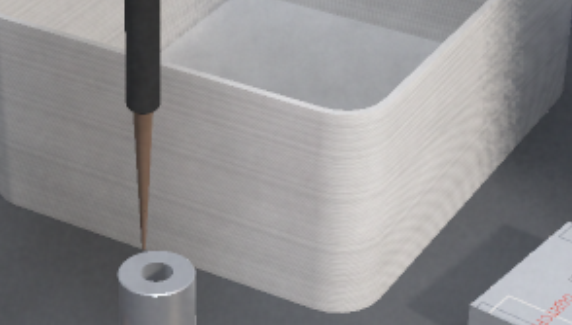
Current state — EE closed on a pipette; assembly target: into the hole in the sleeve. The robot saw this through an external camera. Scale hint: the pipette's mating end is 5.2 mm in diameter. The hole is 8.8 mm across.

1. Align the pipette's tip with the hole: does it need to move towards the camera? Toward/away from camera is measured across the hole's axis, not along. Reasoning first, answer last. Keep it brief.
Leading end at (143, 248), hole at (156, 272)
Gap along the axis ≈ 5.7 mm
Pushed straight in, it lands at (144, 266)
Its miss has a component of 6.1 px away from the camera
Scale that way ≈ 2.19 px/mm
Offset = 6.1 / 2.19 = 2.8 mm
Answer: Yes
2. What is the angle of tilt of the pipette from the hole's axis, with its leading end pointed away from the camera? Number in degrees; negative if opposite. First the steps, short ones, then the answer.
Leading end at (143, 248)
50 mm back along its center line: (143, 100)
If it were straight, that would be at (138, 83)
The difference has a component of 14.9 px towards the camera
At about 2.03 px/mm, that's 14.9 / 2.03 = 7.3 mm
Its rear end leans asin(7.3 / 50) = 8° that way, so its leading end points away from the camera
Answer: +8
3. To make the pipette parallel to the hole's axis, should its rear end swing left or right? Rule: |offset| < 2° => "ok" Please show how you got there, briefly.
Leading end at (143, 248)
50 mm back along its center line: (143, 100)
If it were straight, that would be at (138, 83)
The difference has a component of 4.2 px right
At about 4.06 px/mm, that's 4.2 / 4.06 = 1.0 mm
Its rear end leans asin(1.0 / 50) = 1° that way, so its leading end points left
Answer: ok
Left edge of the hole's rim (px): (139, 272)
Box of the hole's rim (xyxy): [140, 262, 173, 281]
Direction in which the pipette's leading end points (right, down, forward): [0.00, 0.72, 0.69]
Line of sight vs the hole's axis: 54°
